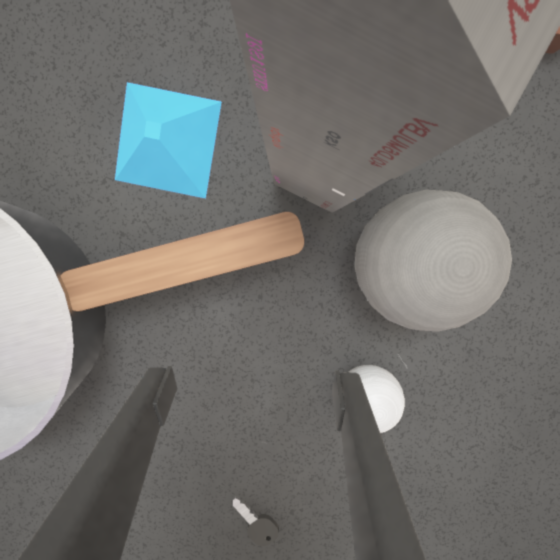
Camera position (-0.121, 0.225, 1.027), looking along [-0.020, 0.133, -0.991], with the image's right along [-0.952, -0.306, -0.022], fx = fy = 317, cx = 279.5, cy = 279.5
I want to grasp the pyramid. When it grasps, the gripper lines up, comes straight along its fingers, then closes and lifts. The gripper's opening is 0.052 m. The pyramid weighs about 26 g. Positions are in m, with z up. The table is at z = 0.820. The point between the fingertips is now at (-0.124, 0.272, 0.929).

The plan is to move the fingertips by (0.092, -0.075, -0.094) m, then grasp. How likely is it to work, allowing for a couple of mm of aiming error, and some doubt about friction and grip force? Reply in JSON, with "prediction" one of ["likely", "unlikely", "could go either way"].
{"prediction": "unlikely"}
